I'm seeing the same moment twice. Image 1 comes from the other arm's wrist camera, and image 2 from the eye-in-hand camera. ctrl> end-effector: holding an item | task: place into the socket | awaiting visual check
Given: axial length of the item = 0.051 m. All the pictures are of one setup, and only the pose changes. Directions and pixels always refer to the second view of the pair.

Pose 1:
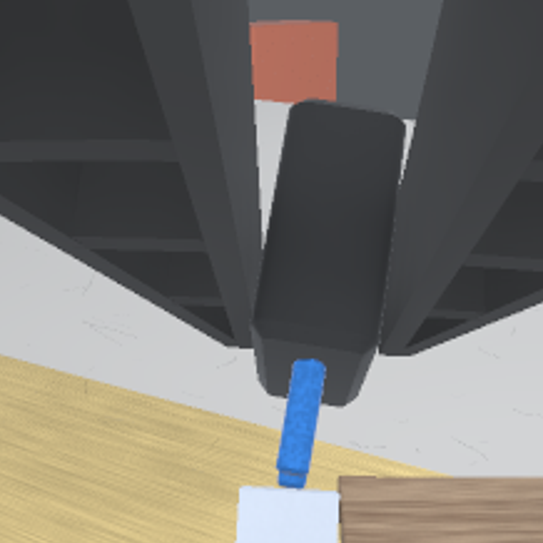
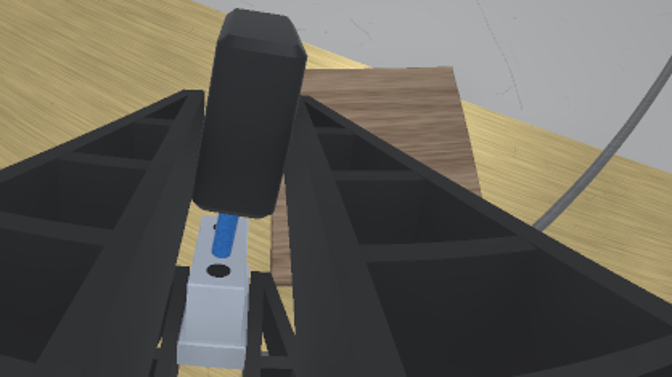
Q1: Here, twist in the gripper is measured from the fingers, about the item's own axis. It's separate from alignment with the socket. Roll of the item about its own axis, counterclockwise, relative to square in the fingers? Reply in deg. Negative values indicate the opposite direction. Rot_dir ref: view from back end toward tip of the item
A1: 0

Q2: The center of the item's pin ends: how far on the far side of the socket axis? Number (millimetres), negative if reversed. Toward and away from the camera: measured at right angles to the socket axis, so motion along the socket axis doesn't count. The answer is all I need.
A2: 2.6

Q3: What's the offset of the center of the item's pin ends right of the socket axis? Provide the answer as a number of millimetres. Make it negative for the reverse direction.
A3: 0.2

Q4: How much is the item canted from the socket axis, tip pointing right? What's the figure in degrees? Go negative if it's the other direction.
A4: -7
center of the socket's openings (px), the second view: (221, 247)
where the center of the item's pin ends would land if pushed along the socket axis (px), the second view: (222, 241)

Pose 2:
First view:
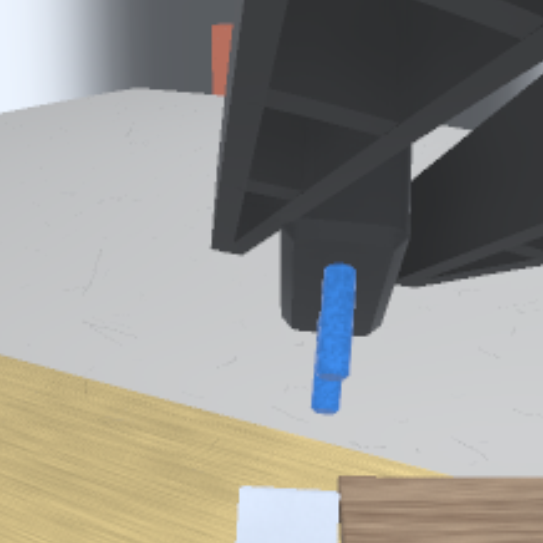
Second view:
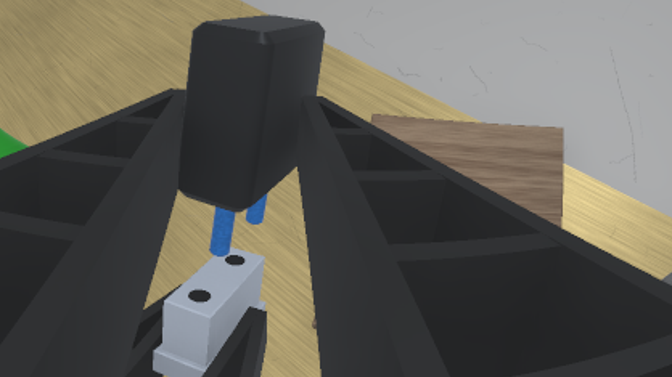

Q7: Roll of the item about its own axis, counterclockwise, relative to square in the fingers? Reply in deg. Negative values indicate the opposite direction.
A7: -23

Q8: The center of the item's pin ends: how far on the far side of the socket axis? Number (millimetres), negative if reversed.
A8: -3.2

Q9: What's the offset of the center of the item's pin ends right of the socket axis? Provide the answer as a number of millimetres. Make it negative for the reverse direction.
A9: 3.7

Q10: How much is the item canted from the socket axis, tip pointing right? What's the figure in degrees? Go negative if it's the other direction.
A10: -3
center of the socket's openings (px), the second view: (218, 277)
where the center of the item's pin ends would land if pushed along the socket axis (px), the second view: (232, 285)

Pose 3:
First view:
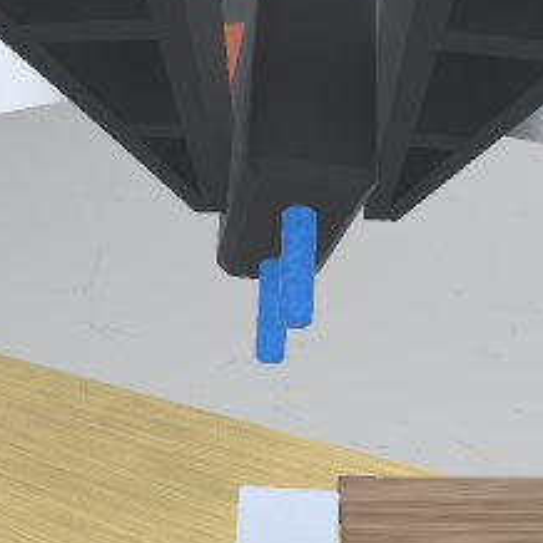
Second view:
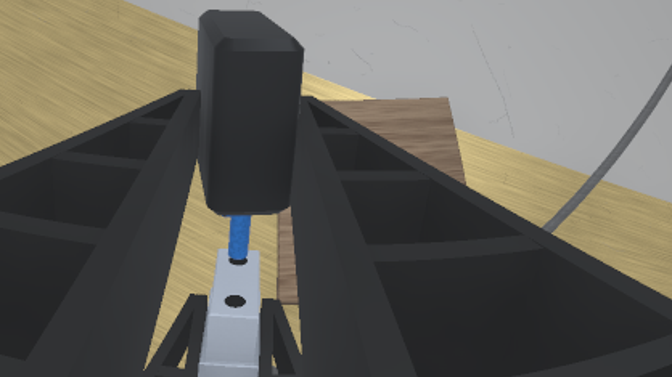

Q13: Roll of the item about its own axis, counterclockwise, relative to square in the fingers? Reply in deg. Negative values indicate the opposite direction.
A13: 10

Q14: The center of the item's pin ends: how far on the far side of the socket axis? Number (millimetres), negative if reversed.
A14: -8.2

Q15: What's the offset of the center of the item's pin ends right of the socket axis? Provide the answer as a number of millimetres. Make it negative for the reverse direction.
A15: -2.1

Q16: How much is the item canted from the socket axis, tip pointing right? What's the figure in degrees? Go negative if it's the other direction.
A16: 0
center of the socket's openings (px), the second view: (236, 279)
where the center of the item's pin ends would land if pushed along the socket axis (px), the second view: (226, 297)
